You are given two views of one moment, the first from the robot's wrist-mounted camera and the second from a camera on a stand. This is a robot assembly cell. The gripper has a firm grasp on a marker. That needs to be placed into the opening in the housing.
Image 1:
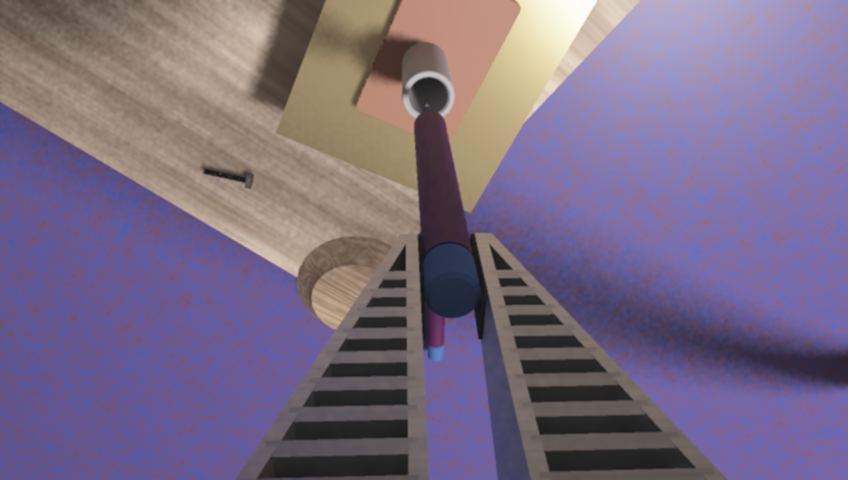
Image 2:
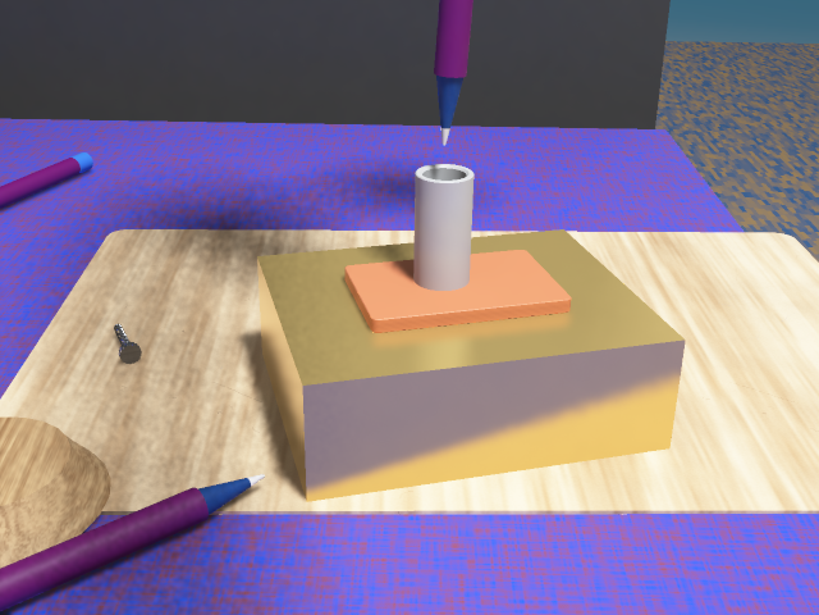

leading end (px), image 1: (427, 105)
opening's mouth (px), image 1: (428, 97)
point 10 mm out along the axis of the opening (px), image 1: (429, 105)
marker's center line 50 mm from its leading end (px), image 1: (432, 148)
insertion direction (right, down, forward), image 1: [-0.04, -0.54, 0.84]
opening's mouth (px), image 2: (444, 172)
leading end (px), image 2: (444, 144)
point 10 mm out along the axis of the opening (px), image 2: (445, 147)
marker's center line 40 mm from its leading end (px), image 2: (453, 37)
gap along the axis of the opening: 10.8 mm
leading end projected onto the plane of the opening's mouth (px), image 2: (443, 171)
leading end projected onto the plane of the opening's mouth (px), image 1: (426, 96)
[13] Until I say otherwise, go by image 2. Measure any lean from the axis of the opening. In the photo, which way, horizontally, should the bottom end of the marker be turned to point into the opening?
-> Right
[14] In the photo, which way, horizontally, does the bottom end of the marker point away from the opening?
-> Left
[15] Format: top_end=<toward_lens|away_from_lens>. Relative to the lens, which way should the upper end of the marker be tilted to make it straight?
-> top_end=toward_lens
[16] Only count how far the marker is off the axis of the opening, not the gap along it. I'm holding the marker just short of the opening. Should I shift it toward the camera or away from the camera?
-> I should shift it toward the camera.
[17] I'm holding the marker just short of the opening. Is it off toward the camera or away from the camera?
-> It's off away from the camera.
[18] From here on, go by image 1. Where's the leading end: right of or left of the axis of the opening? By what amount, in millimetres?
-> left, 0.9 mm
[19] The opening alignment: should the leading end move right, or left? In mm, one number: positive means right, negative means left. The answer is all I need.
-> 0.9
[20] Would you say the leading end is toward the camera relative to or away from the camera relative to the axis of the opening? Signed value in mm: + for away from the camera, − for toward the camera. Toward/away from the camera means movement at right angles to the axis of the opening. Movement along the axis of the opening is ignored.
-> -0.3
